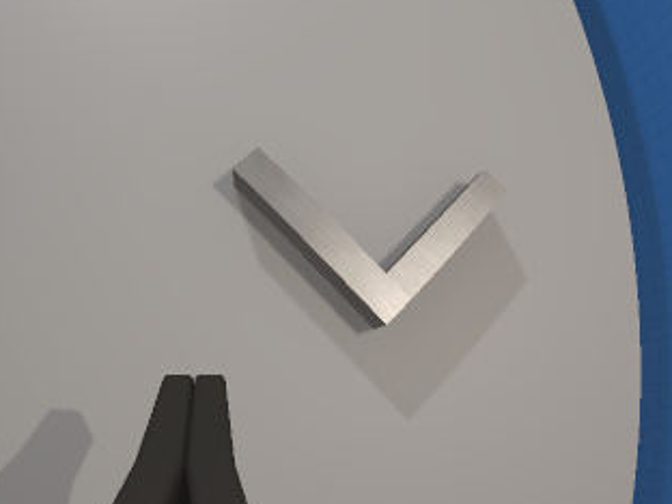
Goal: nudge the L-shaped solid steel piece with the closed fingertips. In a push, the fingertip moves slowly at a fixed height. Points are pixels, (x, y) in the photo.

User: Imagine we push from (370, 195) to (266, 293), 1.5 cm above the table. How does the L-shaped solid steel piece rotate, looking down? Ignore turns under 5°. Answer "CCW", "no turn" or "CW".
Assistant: CCW
